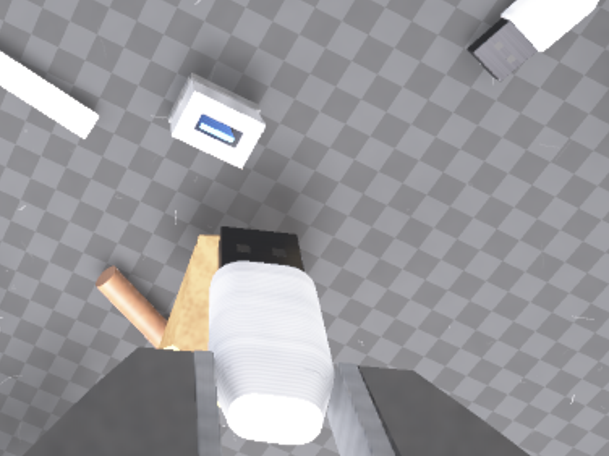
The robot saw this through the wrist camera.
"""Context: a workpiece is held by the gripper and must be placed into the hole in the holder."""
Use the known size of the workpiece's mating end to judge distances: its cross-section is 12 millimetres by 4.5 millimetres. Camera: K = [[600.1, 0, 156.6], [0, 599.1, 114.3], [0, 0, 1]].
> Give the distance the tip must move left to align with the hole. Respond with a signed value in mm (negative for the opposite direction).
+1

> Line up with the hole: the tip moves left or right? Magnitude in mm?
left, 1 mm

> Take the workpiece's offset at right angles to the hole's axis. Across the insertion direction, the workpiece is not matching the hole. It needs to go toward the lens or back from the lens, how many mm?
Back from the lens, 1 mm.

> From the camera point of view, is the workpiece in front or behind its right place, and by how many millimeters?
In front, 1 mm

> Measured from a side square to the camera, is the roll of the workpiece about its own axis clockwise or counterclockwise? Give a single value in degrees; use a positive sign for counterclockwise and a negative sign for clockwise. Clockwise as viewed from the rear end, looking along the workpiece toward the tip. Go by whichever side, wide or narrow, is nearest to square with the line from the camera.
-12

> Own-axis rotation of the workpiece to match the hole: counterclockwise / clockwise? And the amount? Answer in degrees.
clockwise, 22 degrees

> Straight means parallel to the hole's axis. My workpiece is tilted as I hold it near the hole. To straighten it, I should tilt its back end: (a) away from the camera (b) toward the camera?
b

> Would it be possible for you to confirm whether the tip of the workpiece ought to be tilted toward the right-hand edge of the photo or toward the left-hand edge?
It ought to be tilted toward the left-hand edge.

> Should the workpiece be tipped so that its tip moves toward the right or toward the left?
Its tip should move toward the left.

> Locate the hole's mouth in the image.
[218, 131]

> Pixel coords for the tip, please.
[257, 241]

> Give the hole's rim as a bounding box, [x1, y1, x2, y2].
[193, 113, 243, 148]

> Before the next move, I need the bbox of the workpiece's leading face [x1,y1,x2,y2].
[217, 224, 297, 257]

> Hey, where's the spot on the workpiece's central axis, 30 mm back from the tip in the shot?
[272, 394]

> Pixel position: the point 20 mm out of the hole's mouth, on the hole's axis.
[226, 155]

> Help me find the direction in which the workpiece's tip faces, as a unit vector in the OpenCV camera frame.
[0.10, -0.38, 0.92]

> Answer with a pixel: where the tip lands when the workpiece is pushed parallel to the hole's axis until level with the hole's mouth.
[220, 127]
